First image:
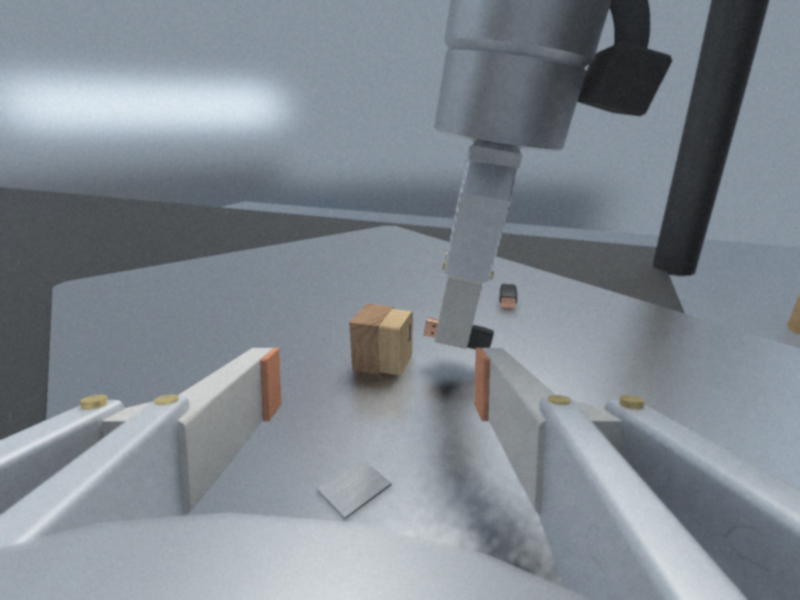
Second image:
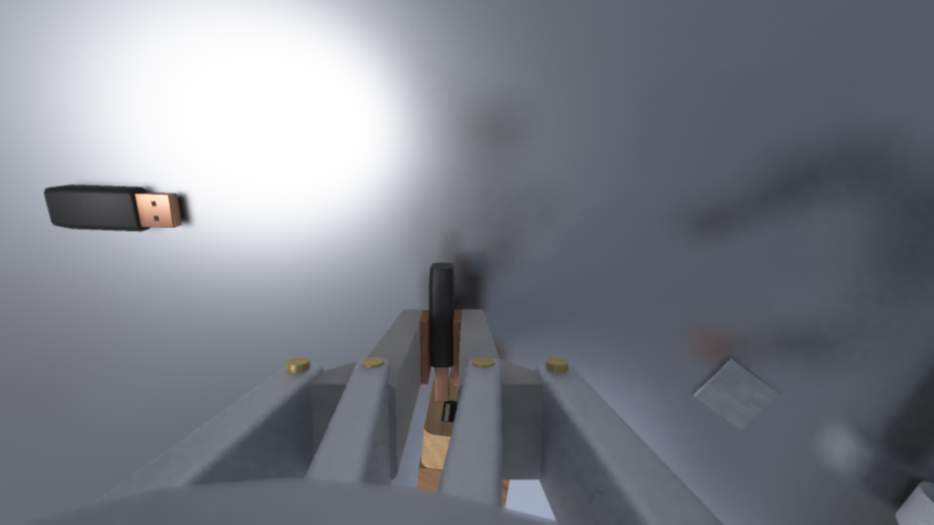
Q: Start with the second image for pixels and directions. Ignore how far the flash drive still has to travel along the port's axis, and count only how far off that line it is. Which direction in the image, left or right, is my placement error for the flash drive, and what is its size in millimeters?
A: Left, 3 mm

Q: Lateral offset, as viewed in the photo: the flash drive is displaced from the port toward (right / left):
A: Left

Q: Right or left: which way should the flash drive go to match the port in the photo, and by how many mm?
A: Right, 3 mm

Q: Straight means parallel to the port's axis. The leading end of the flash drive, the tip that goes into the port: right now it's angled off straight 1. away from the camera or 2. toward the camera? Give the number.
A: 2

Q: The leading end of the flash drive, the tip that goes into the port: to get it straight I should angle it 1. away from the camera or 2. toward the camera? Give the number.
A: 1

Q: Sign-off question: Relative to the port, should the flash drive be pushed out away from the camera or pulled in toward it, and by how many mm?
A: Out away from the camera, 5 mm

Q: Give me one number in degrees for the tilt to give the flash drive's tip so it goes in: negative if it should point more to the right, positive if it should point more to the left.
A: +6°
